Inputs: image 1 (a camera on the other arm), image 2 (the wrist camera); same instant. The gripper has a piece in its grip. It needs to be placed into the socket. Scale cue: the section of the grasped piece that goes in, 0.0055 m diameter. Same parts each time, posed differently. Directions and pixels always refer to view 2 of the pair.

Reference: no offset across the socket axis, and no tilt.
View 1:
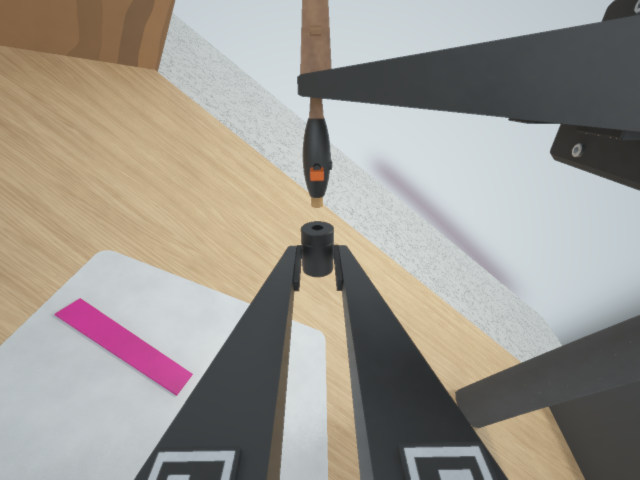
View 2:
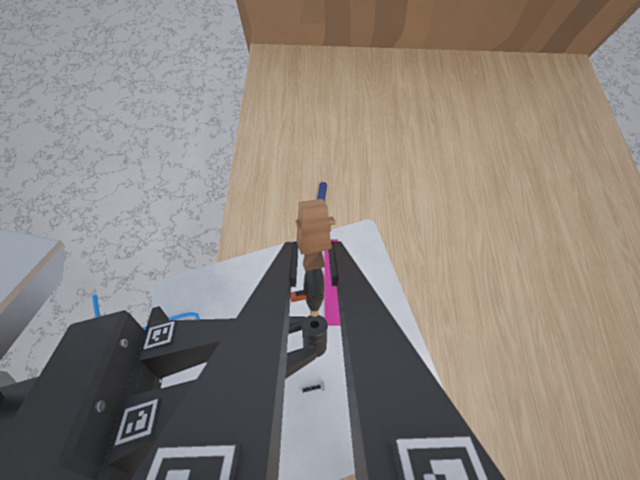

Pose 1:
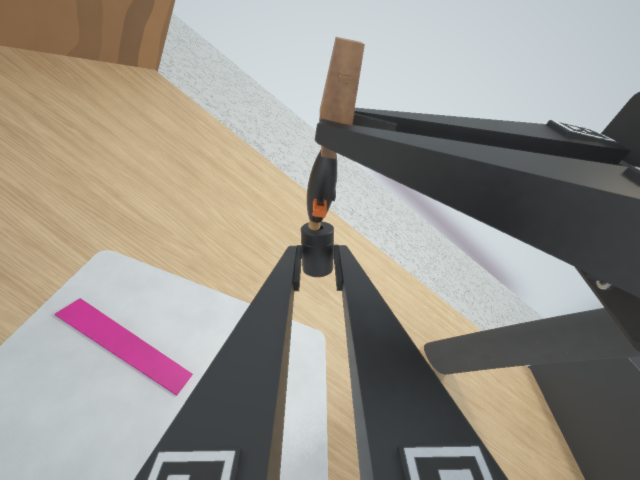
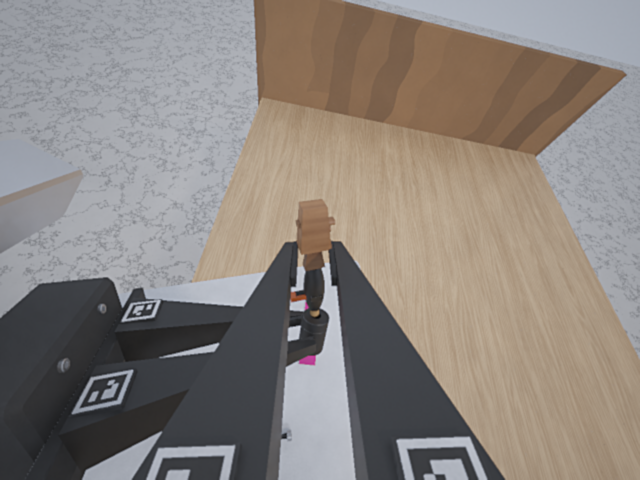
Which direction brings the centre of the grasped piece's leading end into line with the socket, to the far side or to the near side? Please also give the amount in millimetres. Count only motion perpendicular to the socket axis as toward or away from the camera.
near side, 1.1 mm

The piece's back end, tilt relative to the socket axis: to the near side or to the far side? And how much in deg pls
near side, 14°

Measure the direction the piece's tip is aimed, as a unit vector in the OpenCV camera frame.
[0.00, 0.81, 0.58]

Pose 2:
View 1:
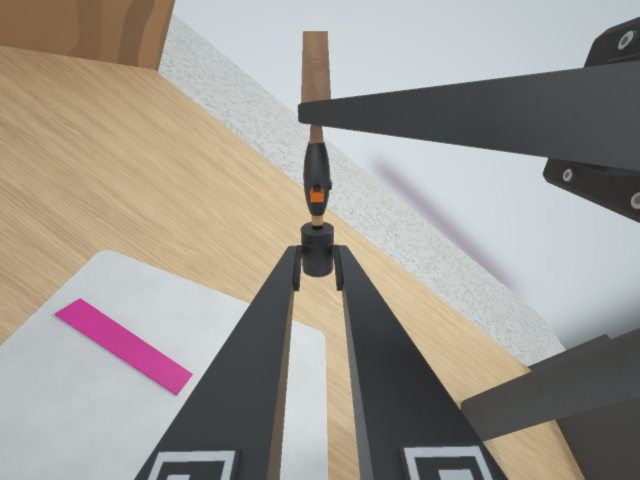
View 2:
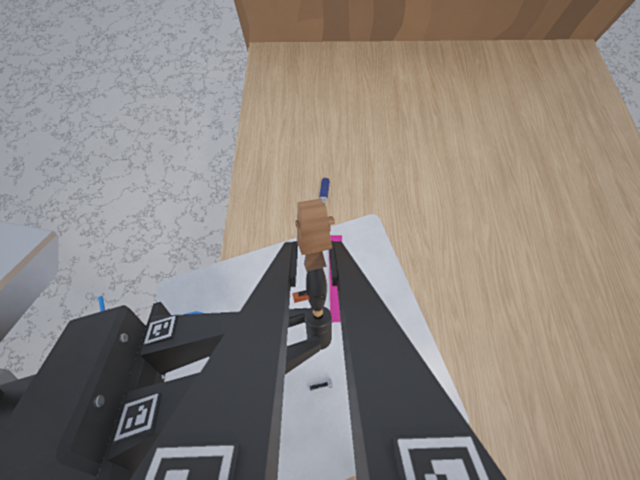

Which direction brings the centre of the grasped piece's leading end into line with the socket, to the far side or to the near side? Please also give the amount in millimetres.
0.0 mm

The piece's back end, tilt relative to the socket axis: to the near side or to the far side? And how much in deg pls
0°

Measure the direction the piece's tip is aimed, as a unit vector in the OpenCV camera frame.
[0.03, 0.81, 0.58]

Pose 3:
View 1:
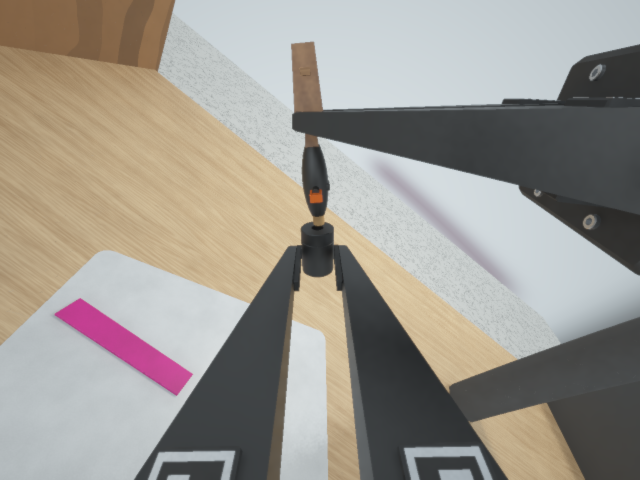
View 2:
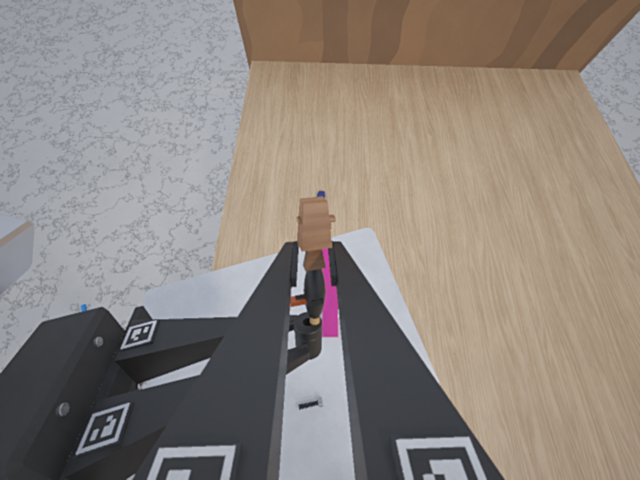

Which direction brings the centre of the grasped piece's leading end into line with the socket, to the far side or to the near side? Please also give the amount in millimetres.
0.0 mm

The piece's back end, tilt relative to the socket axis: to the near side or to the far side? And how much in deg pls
far side, 4°

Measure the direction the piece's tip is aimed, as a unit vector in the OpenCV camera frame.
[0.00, 0.89, 0.46]

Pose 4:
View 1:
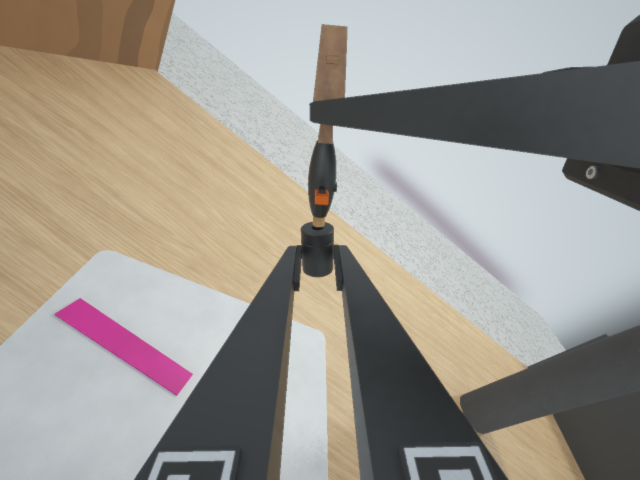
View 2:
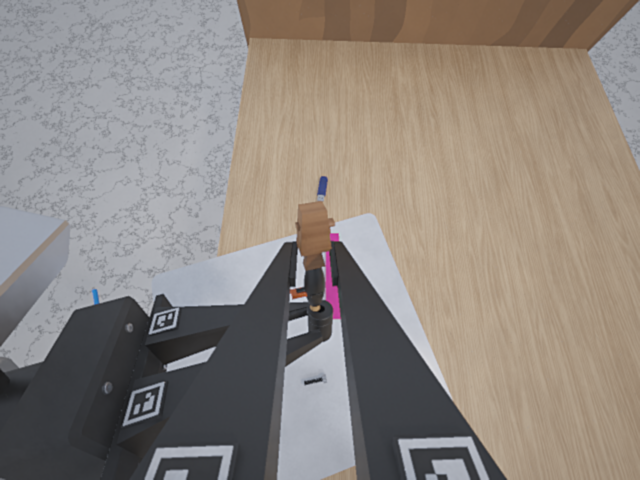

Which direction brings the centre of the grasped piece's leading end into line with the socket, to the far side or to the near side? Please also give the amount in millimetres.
far side, 1.4 mm

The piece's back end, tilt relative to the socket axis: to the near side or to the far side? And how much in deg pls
near side, 5°

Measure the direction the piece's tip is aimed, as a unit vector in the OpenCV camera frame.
[0.00, 0.76, 0.65]

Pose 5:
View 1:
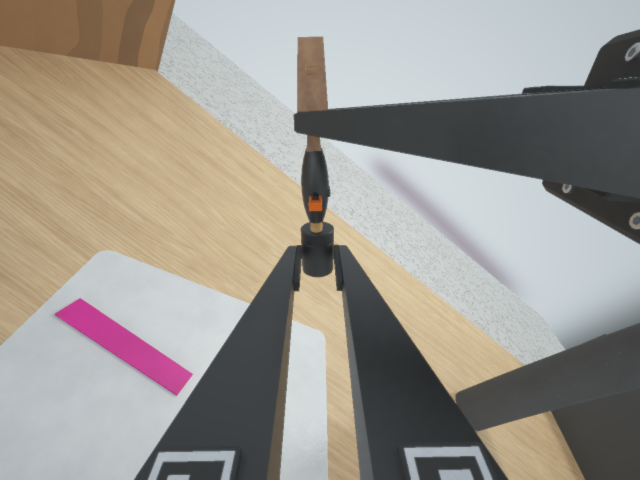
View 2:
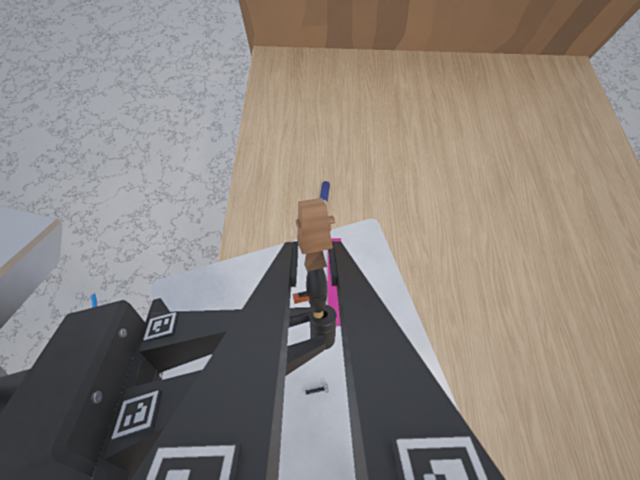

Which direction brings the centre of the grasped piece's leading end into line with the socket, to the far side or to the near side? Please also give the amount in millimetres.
far side, 0.4 mm

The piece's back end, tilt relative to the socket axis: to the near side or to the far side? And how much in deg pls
0°

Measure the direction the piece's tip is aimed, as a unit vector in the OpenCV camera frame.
[0.03, 0.83, 0.56]
